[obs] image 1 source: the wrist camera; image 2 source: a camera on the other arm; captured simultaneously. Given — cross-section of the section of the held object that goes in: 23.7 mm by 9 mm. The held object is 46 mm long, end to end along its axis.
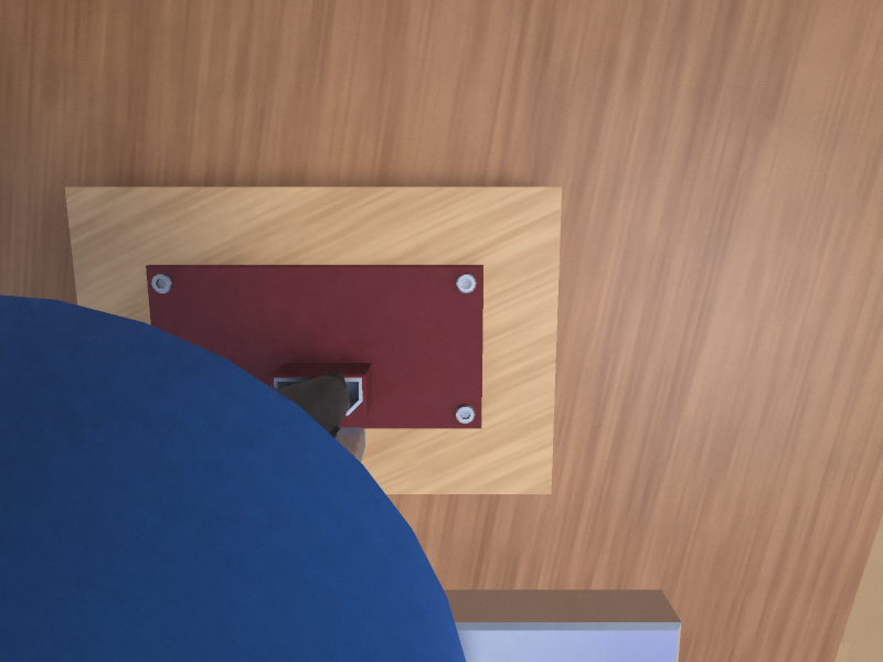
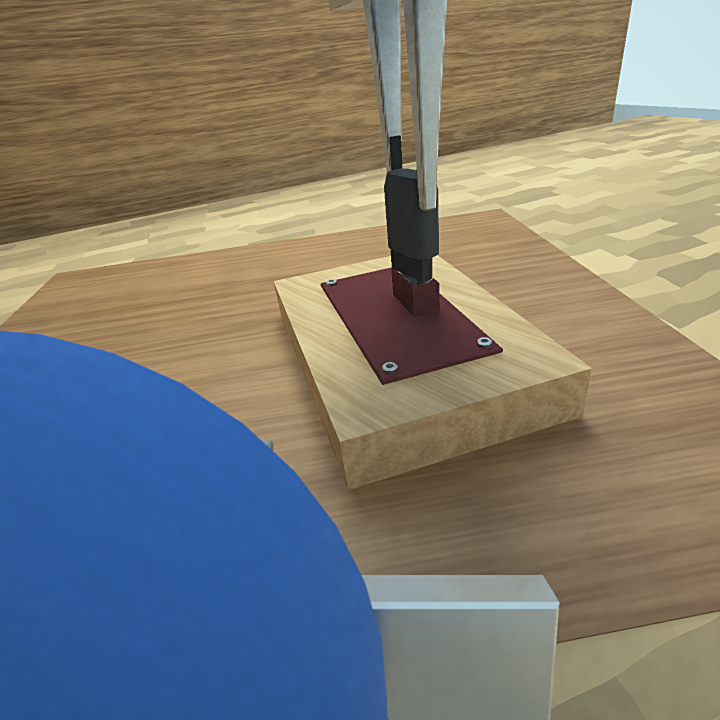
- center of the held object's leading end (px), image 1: [308, 395]
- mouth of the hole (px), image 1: [318, 396]
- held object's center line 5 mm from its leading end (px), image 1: [304, 400]
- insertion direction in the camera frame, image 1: [0.00, -0.17, 0.99]
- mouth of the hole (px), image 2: [414, 274]
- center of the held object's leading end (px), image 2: [414, 272]
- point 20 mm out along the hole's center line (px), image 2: [412, 234]
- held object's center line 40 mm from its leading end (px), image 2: [410, 186]
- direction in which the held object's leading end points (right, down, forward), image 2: [0.10, 0.83, 0.54]
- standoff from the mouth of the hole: 2 mm
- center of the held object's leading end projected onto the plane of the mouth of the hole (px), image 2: [414, 276]
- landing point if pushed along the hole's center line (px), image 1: [309, 393]
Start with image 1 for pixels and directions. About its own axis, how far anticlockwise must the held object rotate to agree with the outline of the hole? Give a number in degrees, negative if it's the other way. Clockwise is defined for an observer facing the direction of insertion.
-16
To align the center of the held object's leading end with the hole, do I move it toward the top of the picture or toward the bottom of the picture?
down
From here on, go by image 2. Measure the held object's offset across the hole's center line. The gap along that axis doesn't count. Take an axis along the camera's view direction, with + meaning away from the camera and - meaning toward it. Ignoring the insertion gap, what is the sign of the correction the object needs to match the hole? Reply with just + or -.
+
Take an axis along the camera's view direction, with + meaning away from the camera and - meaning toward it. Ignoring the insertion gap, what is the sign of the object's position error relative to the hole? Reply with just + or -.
-
